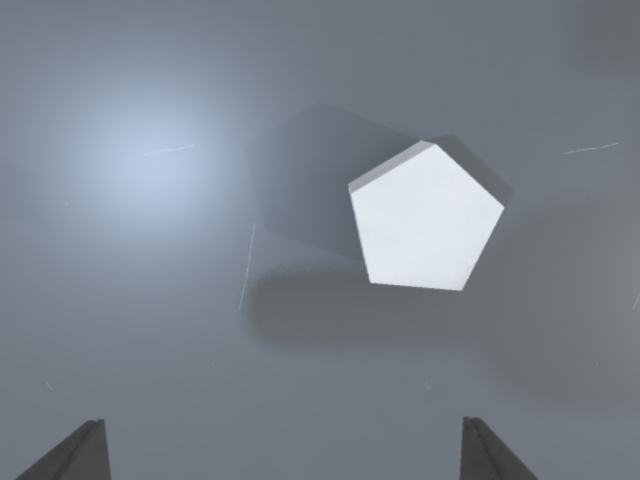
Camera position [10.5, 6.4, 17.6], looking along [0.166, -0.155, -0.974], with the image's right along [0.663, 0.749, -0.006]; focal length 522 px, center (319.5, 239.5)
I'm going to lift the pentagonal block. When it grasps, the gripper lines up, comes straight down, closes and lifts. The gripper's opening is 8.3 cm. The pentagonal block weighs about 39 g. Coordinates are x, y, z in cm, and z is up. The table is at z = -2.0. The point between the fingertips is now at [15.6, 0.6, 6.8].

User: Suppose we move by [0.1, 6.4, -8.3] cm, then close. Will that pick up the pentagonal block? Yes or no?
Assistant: Yes

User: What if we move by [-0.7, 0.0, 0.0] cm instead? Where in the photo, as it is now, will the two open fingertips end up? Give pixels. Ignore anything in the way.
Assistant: [87, 431] and [442, 428]

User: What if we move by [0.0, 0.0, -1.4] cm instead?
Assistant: [130, 418] and [447, 415]

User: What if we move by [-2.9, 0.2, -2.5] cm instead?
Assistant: [73, 318] and [377, 315]

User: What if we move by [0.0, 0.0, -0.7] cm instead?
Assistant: [119, 433] and [452, 430]
